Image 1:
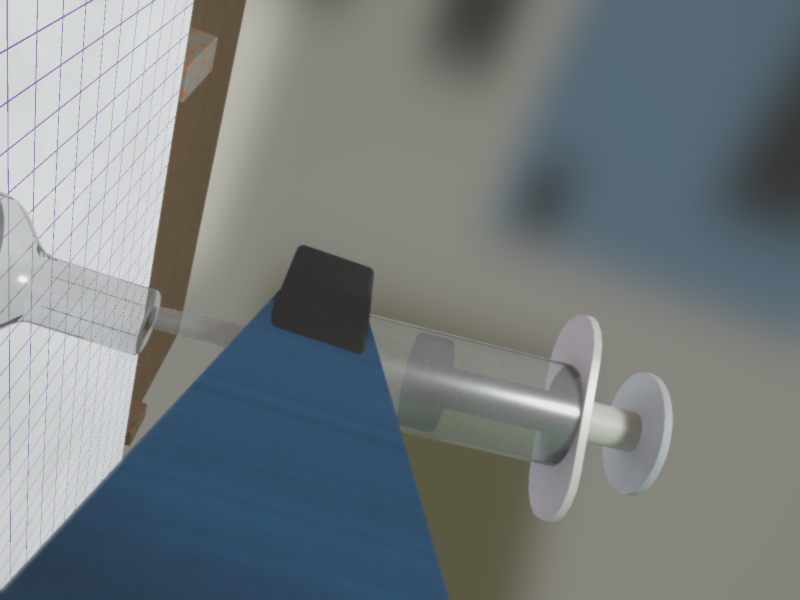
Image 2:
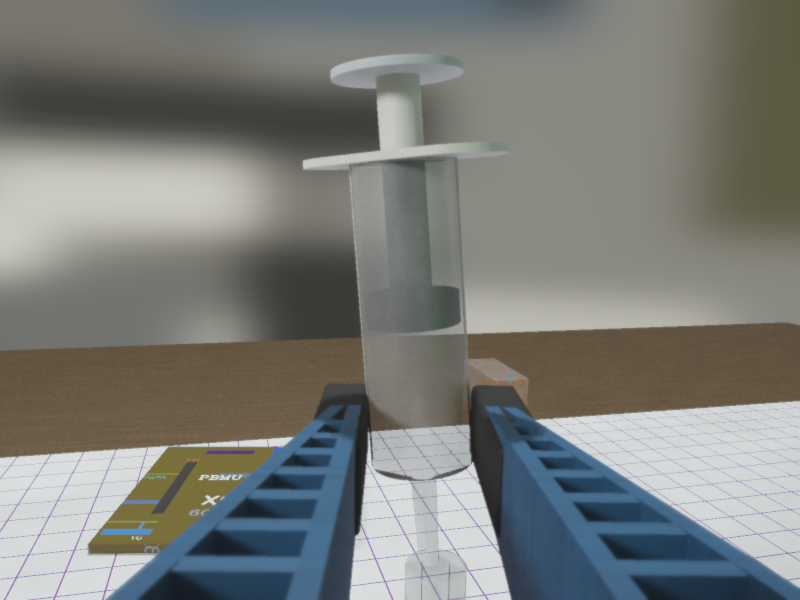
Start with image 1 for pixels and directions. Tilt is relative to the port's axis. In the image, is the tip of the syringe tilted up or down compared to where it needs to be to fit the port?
down
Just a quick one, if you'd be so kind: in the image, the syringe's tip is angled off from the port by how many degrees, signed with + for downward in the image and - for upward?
+4°
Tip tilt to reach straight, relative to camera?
2° toward the camera.
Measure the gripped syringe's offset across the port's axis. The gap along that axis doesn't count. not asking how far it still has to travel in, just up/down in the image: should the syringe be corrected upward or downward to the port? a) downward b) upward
a
